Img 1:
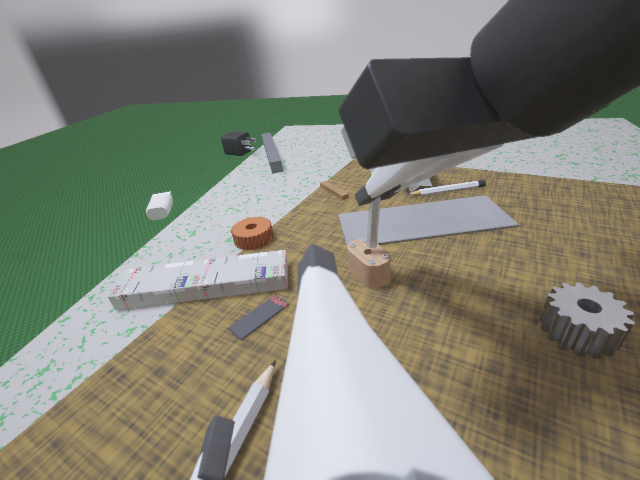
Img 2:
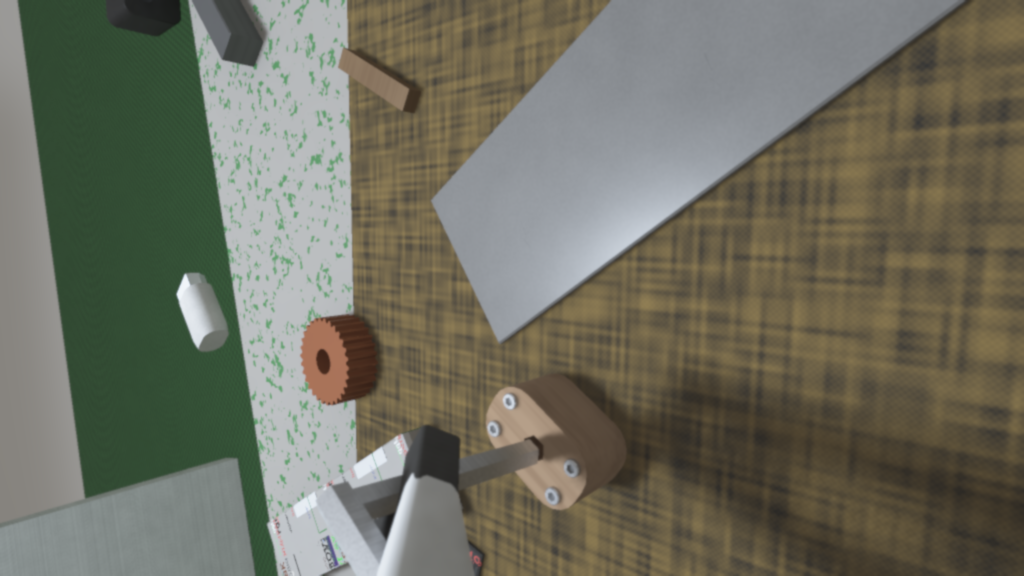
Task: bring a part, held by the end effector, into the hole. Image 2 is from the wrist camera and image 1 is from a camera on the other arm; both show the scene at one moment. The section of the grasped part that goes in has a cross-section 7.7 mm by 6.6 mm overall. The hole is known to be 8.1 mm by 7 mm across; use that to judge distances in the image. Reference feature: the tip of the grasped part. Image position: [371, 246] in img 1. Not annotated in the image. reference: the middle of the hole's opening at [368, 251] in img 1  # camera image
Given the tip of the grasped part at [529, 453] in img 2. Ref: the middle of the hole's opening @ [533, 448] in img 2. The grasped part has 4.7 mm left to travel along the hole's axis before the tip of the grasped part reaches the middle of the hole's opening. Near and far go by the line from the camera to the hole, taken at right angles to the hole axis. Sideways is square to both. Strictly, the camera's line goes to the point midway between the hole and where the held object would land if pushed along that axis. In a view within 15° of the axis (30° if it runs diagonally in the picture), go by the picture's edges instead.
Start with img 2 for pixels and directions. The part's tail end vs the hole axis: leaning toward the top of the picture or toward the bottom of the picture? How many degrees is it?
up, 5°

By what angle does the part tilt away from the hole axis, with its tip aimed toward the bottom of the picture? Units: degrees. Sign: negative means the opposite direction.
+5

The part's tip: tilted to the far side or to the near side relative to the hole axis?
far side

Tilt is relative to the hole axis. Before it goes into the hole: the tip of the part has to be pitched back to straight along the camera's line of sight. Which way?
Toward the lens

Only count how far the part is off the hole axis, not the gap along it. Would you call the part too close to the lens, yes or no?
Yes

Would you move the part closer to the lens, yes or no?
No
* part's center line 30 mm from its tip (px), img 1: [374, 208]
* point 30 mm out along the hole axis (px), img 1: [367, 216]
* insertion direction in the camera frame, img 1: [0.09, 0.83, 0.55]
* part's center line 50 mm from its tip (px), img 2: [381, 498]
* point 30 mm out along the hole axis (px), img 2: [455, 484]
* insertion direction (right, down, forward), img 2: [0.65, -0.07, 0.76]
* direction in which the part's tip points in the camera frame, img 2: [0.62, 0.04, 0.78]
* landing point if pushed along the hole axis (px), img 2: [539, 448]
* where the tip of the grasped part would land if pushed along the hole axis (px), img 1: [371, 251]
